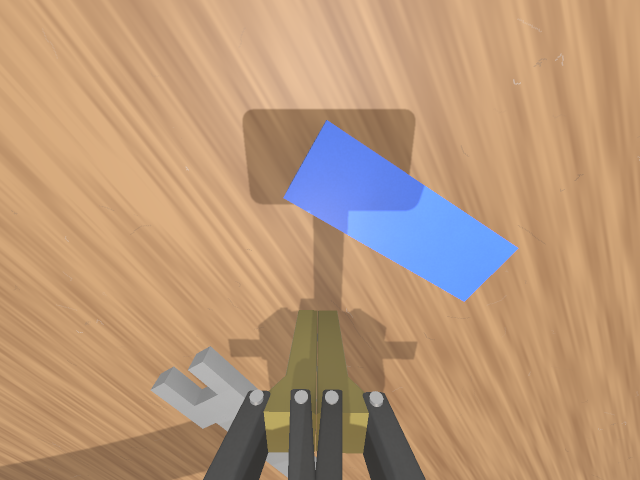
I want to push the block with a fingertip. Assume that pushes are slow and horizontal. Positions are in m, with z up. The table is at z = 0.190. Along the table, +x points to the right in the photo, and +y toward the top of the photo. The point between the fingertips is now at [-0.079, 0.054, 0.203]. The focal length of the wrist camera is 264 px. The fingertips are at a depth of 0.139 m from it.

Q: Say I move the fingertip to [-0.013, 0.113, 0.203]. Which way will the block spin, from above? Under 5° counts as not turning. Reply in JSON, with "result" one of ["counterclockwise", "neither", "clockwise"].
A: {"result": "counterclockwise"}

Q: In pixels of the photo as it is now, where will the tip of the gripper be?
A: [470, 222]

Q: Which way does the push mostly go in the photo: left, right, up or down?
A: right
